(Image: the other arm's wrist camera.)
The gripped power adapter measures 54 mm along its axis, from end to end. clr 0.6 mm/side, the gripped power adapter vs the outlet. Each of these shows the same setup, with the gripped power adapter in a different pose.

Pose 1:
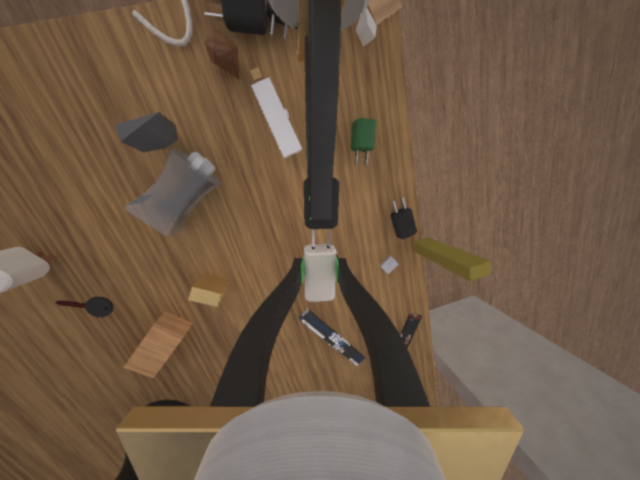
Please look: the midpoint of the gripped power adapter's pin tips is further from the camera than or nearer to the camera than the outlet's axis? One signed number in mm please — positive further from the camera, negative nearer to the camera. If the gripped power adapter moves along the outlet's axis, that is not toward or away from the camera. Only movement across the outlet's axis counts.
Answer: 0

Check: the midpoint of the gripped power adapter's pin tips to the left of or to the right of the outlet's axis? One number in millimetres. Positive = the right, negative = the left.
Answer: 0

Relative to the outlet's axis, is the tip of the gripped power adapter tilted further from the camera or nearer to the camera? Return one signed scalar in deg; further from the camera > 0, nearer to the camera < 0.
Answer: 0

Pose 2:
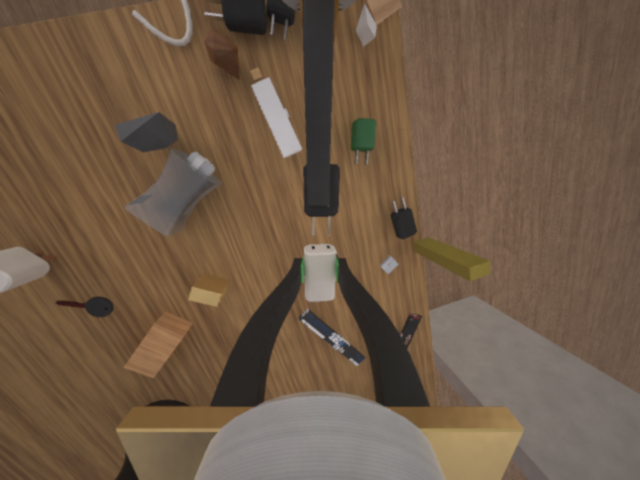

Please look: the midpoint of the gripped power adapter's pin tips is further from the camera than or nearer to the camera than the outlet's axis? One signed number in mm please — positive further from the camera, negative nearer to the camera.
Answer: 0

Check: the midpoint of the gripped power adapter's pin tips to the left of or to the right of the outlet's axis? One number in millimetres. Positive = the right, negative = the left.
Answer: 0

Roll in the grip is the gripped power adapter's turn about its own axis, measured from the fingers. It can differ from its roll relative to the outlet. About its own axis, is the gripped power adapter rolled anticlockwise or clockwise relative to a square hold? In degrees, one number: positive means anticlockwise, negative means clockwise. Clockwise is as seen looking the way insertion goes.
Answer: 7

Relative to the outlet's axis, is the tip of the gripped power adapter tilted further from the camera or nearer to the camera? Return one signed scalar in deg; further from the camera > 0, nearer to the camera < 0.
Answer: 0

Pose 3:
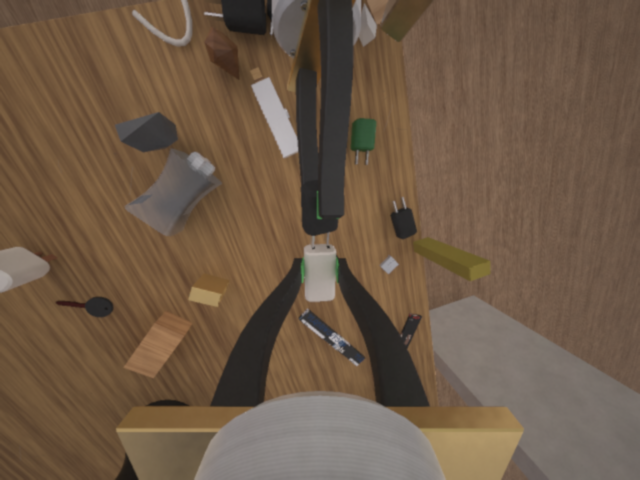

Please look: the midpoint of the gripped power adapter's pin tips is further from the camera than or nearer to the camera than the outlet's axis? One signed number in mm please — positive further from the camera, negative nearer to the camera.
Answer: 1

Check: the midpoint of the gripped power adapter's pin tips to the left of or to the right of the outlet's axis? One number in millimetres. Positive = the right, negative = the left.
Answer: -2

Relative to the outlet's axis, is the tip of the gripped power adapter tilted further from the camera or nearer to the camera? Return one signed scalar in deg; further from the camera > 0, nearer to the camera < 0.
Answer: 22
